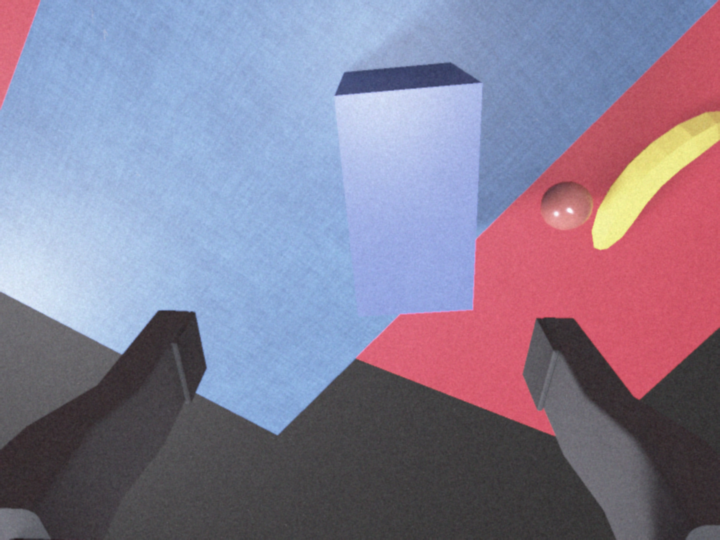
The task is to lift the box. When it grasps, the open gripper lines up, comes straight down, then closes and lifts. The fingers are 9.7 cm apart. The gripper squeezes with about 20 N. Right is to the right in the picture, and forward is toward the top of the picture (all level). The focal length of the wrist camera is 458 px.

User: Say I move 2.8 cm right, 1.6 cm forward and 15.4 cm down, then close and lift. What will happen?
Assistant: It's held firmly, and lifts cleanly.

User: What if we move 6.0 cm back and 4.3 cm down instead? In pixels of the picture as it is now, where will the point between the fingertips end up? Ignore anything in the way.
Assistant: (364, 389)

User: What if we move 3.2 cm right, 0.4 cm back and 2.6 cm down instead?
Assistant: (455, 306)

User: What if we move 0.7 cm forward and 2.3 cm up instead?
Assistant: (363, 378)

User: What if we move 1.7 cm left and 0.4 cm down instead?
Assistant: (310, 334)
